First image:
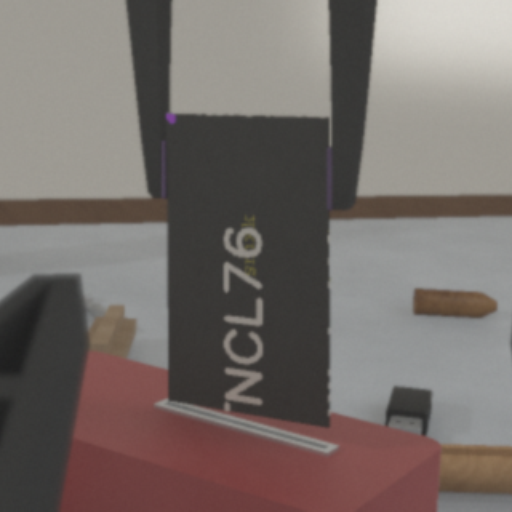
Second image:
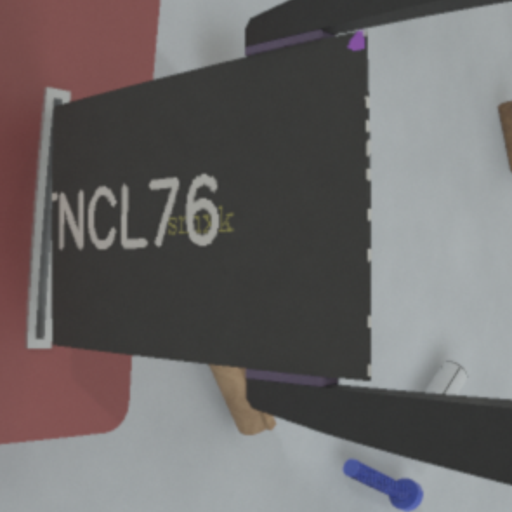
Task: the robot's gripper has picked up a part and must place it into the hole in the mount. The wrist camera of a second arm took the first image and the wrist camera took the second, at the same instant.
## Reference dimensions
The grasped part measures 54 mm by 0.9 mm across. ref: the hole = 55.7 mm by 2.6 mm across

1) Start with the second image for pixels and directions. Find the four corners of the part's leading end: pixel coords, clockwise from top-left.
x=52, y=112, x=56, y=112, x=54, y=338, x=51, y=339
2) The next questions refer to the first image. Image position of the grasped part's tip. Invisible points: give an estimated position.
x=246, y=414
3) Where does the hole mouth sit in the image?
x=243, y=424
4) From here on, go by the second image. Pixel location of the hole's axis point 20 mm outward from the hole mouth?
x=99, y=221
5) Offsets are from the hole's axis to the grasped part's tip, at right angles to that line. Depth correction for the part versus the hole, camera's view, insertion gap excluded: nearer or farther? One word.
farther
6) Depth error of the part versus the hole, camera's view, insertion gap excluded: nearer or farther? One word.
nearer
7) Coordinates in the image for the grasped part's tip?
x=52, y=225
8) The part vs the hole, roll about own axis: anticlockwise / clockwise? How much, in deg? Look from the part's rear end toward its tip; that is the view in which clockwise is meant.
2 deg anticlockwise
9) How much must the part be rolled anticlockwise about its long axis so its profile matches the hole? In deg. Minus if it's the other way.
-2
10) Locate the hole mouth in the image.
x=47, y=218
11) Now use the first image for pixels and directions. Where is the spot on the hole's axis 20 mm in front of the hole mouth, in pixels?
x=247, y=356
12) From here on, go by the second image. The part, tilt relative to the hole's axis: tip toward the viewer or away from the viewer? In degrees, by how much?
0 deg
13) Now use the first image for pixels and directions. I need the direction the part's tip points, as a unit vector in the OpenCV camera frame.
[0.00, 1.00, 0.01]
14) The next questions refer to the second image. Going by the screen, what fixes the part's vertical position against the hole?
Bring it higher
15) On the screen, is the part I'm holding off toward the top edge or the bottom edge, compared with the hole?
bottom
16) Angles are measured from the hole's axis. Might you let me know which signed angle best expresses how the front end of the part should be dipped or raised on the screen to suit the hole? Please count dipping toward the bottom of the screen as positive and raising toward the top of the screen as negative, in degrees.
-4°
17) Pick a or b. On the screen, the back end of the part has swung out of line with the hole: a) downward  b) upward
b
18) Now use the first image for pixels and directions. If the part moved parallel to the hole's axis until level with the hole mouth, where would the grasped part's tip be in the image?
x=245, y=426
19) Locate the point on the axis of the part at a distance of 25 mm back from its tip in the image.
x=245, y=327
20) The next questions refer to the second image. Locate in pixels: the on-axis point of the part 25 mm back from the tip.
x=120, y=219
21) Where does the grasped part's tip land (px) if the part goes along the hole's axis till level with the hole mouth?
x=44, y=224
